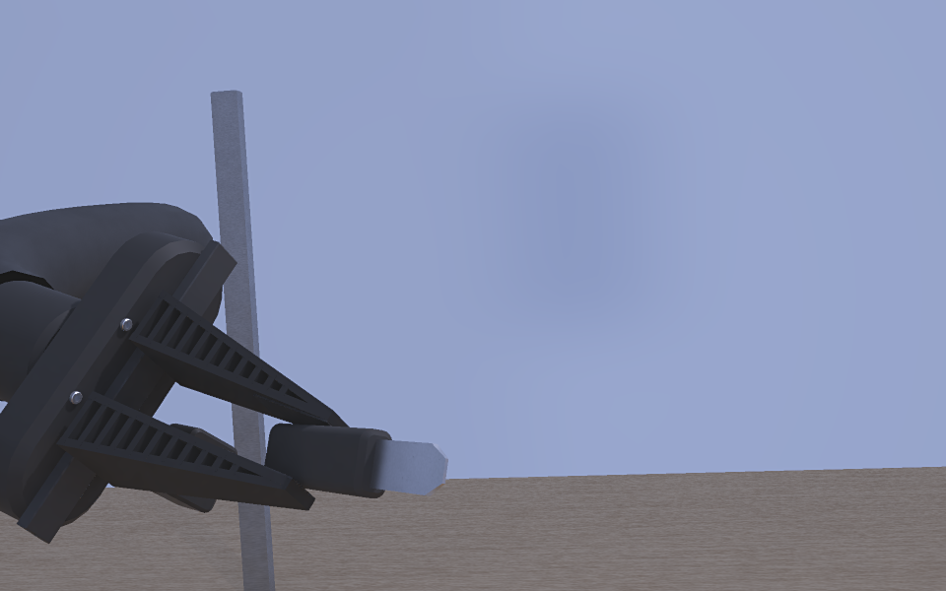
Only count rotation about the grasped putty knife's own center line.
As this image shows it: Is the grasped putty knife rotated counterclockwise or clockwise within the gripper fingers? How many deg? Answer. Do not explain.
counterclockwise, 24°

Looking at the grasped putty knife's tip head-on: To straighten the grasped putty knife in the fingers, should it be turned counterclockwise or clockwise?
clockwise
